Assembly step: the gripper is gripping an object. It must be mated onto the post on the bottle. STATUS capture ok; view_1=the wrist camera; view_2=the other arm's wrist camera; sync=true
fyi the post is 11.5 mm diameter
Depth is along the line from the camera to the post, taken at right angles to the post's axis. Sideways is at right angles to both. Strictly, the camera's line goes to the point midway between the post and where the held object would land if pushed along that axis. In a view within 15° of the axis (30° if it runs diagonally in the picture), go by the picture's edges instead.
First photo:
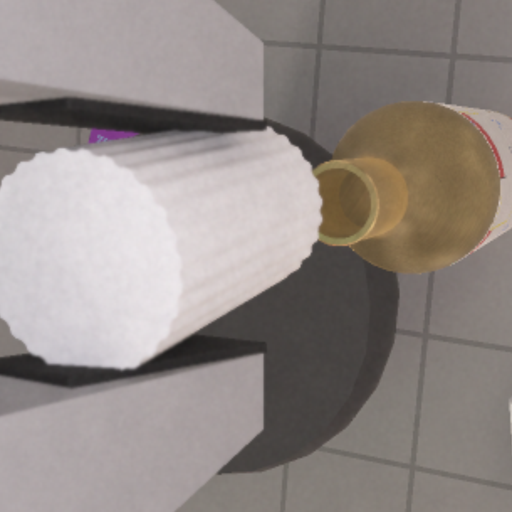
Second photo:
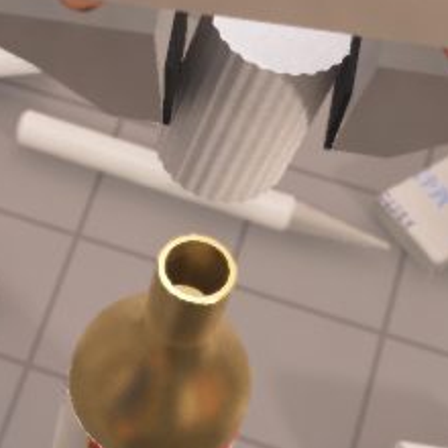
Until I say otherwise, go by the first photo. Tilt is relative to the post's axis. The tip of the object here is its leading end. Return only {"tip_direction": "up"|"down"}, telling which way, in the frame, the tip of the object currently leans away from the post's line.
{"tip_direction": "up"}
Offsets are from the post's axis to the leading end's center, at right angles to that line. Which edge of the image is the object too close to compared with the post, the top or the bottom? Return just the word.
top
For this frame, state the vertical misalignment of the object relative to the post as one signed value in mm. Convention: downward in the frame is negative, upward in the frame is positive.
+1.8 mm
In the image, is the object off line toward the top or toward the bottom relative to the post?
Toward the top
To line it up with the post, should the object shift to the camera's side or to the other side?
the other side
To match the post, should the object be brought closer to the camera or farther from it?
Farther
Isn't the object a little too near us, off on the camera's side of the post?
Yes
